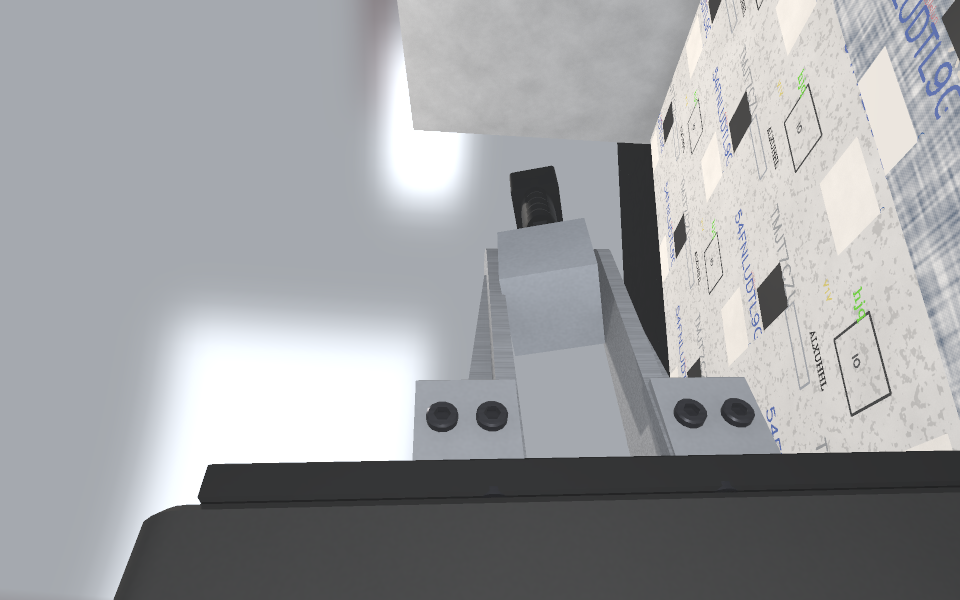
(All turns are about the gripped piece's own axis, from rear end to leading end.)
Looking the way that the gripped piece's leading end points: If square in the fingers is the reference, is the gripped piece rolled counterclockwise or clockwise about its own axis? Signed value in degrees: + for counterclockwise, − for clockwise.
13
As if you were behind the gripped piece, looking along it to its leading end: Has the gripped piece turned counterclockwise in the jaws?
yes
